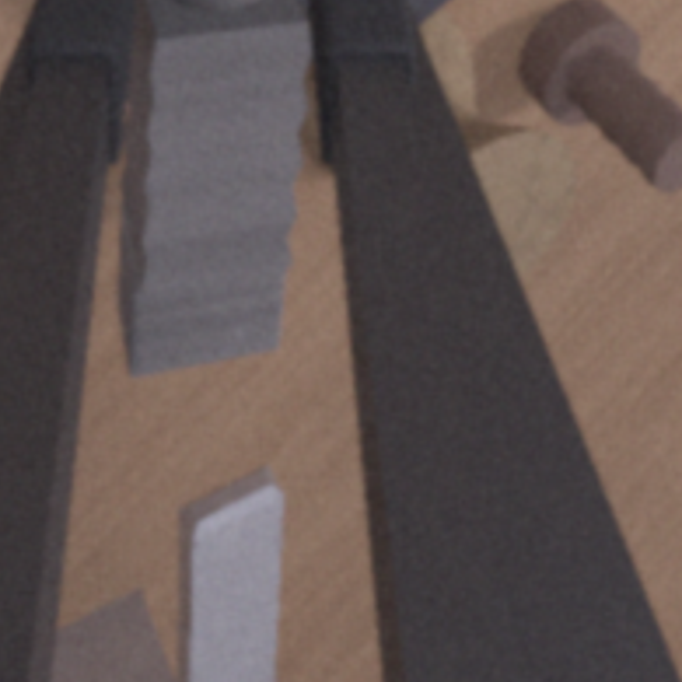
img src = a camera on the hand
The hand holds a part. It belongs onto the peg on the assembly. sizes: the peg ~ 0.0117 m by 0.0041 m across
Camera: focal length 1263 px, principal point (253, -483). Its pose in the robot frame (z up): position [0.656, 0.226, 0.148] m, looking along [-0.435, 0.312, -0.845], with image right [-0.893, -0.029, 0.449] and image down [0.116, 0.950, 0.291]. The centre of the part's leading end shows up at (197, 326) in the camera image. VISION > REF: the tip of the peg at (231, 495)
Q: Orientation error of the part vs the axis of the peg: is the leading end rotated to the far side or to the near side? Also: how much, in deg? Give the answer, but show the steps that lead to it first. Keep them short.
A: If it were straight, the part would be seen about 39° from end-on
It's seen about 40° from end-on
Its back end leans 40 - 39 = 1° to the far side, so its leading end points to the near side
Answer: Near side, 1 degree

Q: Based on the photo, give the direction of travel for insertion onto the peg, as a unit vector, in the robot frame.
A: [0.00, 1.00, 0.00]

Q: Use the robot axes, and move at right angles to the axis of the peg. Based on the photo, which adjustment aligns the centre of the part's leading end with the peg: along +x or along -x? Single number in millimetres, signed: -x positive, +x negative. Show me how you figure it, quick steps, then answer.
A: Move right ≈ 4.5 mm, along [-0.89, 0.00, 0.45]
Move to the far side ≈ -3.5 mm, along [-0.45, 0.00, -0.89]
x: 4.5 × -0.89 + -3.5 × -0.45 = -2.4 mm
Answer: 2.4

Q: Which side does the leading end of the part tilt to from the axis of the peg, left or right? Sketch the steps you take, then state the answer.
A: Leading end at (197, 326)
30 mm back along its center line: (210, 114)
If it were straight, that would be at (201, 116)
The difference has a component of 8.8 px right
At about 9.32 px/mm, that's 8.8 / 9.32 = 0.9 mm
Its back end leans asin(0.9 / 30) = 2° that way, so its leading end points left
Answer: Left

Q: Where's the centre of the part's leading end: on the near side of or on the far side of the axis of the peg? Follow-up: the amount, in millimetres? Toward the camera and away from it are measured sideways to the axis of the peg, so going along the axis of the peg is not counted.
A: Far side, 3.5 mm

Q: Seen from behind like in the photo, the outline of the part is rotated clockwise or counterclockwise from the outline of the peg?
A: clockwise

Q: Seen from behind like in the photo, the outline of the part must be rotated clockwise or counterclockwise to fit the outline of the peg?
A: counterclockwise

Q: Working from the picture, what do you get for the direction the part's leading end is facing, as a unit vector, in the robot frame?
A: [0.03, 1.00, 0.00]

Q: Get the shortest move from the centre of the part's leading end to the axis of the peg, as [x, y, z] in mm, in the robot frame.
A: [-2.5, 0.0, 5.1]

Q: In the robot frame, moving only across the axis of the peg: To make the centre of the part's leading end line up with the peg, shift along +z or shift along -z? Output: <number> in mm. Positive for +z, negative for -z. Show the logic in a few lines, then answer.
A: Move right ≈ 4.5 mm, along [-0.89, 0.00, 0.45]
Move to the far side ≈ -3.5 mm, along [-0.45, 0.00, -0.89]
z: 4.5 × 0.45 + -3.5 × -0.89 = 5.1 mm
Answer: 5.1

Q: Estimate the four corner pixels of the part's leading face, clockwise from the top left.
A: (115, 303), (259, 277), (281, 351), (128, 380)

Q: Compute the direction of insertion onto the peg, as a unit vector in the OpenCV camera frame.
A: [-0.03, 0.95, 0.31]

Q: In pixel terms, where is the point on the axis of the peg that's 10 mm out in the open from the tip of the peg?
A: (233, 433)

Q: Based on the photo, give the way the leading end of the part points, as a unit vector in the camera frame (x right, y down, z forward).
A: [-0.06, 0.95, 0.30]

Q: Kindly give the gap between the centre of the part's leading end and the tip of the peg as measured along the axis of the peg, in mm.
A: 21.9 mm

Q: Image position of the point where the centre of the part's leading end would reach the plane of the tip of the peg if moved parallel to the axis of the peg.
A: (194, 464)
